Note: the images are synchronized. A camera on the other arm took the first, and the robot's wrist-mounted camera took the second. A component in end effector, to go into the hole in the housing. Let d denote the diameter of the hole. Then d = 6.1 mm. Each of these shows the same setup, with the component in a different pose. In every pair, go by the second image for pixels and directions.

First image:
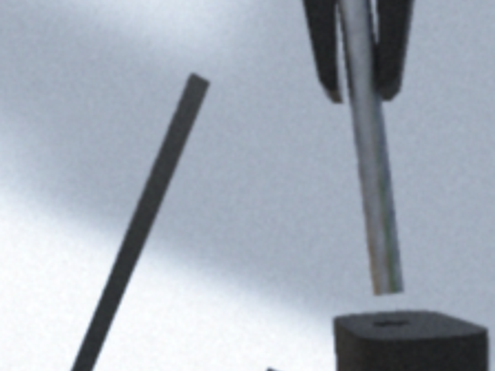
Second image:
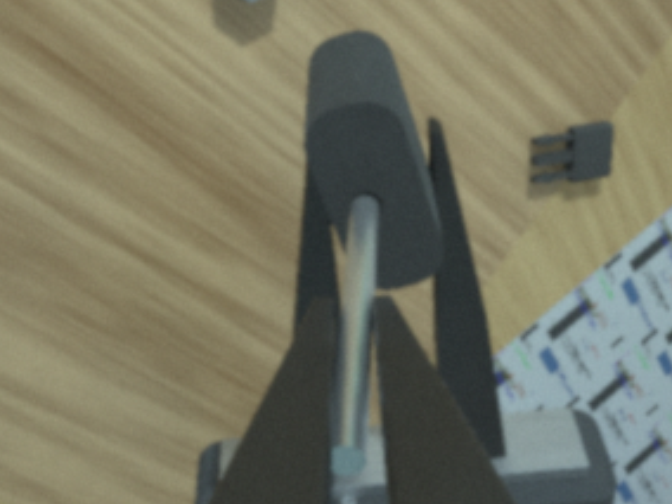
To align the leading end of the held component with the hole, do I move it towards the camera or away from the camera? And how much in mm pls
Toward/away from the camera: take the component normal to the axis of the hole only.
2.8 mm away
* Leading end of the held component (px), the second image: x=364, y=207
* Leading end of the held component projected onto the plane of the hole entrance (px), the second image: x=364, y=195

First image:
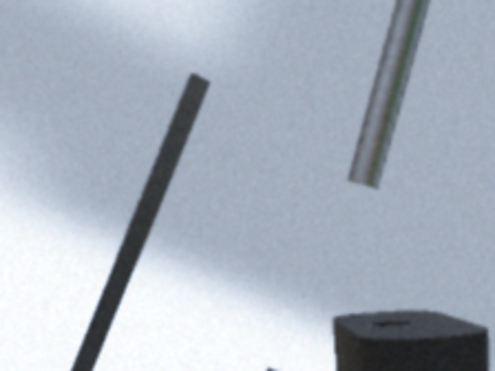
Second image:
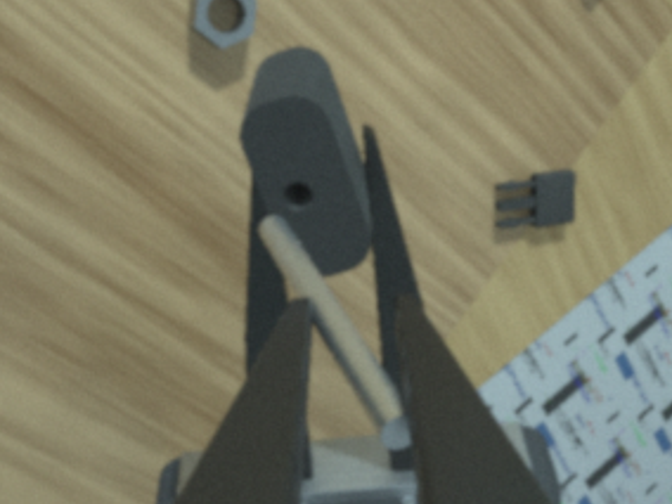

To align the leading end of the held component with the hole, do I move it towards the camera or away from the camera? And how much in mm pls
3.0 mm away
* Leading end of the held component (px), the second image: x=273, y=228
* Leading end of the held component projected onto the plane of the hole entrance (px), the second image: x=279, y=181

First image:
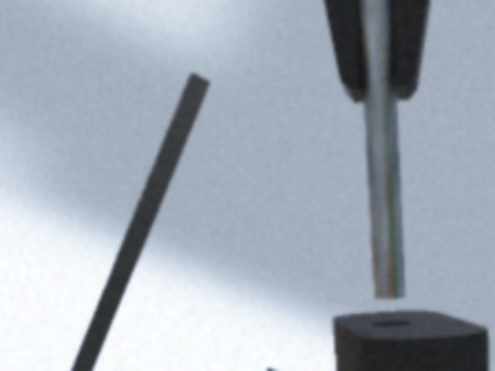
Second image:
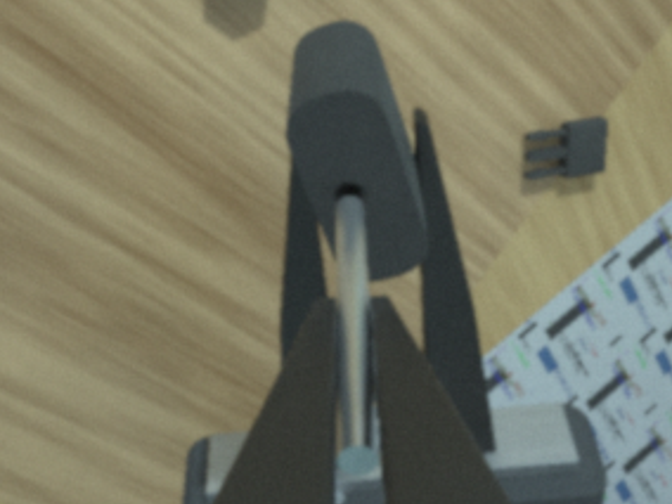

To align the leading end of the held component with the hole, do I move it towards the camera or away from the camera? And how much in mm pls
0.0 mm
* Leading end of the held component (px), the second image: x=349, y=208
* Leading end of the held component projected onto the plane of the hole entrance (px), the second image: x=349, y=197
